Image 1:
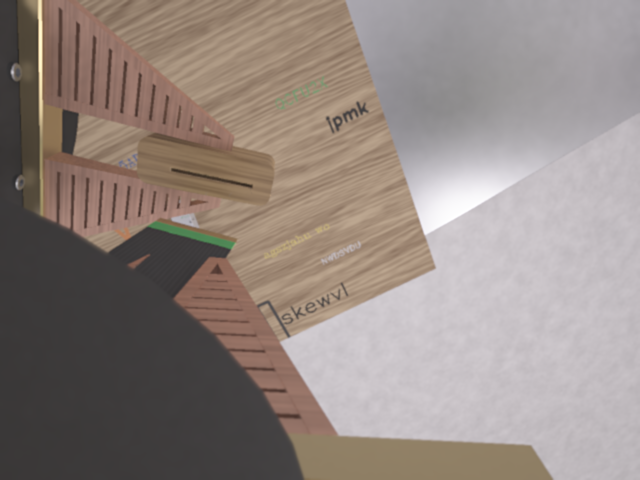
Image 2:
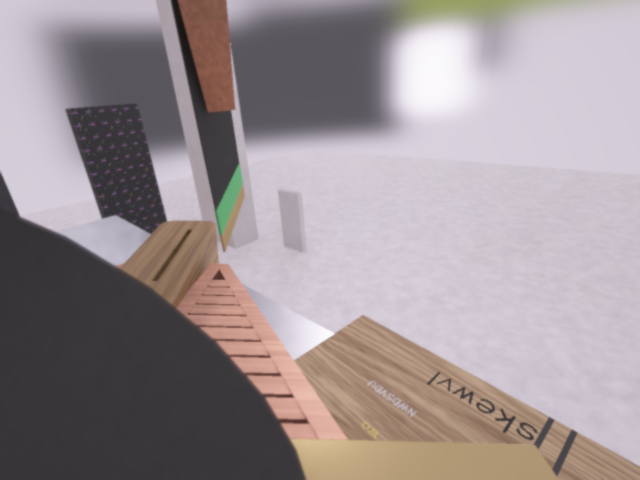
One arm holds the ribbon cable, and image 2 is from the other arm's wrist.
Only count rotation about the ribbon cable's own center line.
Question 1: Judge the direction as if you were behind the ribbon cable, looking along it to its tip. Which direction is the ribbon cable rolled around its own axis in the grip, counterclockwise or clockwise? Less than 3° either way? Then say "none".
Clockwise
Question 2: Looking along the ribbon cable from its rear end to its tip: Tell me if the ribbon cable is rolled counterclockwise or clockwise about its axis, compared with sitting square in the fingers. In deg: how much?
Clockwise, 13°
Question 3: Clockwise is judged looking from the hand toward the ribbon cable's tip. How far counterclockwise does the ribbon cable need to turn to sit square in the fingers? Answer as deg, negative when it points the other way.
13
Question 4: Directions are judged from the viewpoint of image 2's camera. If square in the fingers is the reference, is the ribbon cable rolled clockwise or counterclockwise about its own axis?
Clockwise
